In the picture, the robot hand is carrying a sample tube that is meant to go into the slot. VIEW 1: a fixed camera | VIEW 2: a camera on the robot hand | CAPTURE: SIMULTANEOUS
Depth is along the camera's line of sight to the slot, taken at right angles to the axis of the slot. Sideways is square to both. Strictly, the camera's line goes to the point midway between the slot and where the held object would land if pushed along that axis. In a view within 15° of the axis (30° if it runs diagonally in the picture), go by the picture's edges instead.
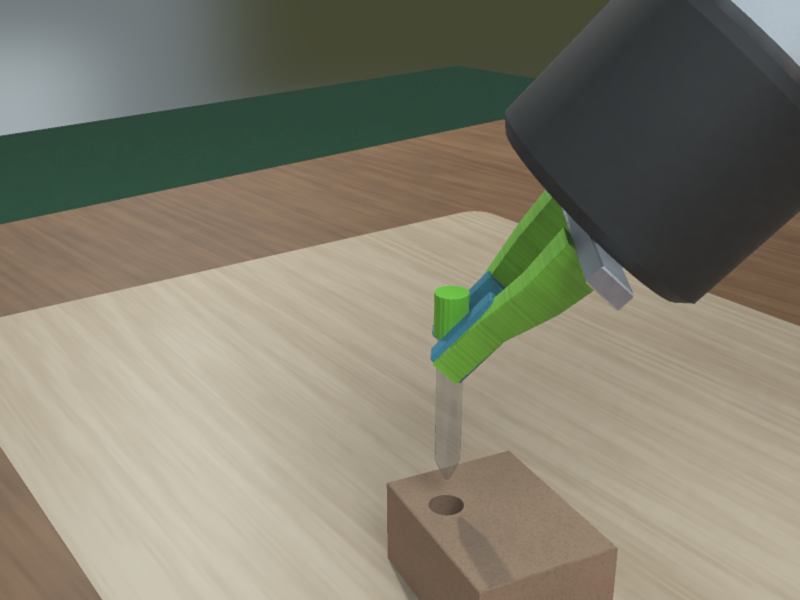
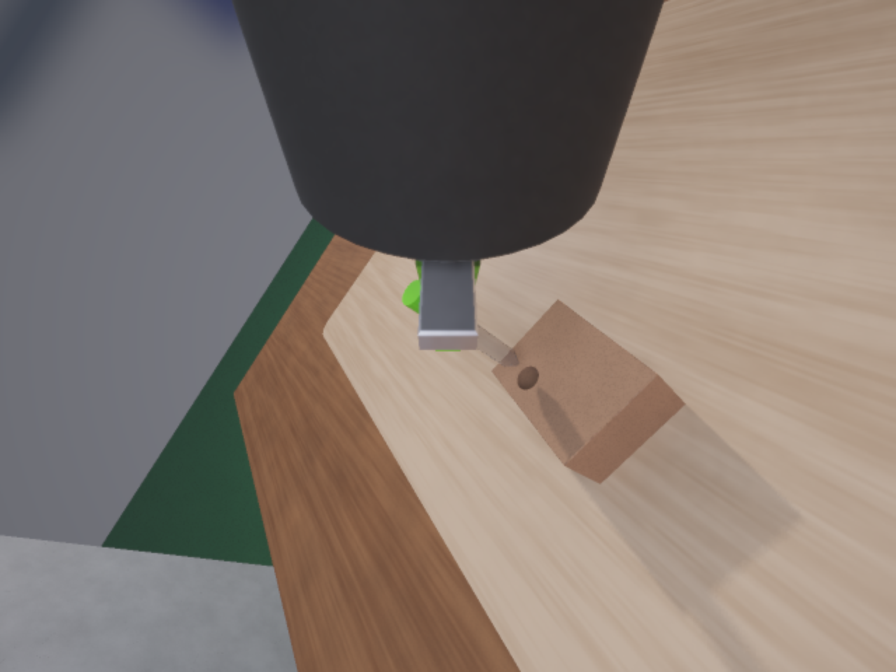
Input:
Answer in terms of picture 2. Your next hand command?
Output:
Move the sample tube 3 mm down in the image and 3 mm closer to the camera. Then slide it straight in.
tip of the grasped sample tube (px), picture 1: (446, 477)
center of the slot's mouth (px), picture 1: (446, 504)
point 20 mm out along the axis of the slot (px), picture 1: (447, 453)
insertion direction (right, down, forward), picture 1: [0.00, 0.93, 0.38]
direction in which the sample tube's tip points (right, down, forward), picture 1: [0.00, 0.91, 0.41]
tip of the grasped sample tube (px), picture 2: (517, 363)
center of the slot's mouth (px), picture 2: (527, 377)
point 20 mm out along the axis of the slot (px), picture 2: (502, 360)
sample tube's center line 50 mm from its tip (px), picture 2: (445, 315)
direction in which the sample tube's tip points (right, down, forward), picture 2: [0.67, 0.42, 0.61]
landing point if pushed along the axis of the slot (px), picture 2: (526, 370)
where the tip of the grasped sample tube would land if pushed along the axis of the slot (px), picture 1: (446, 498)
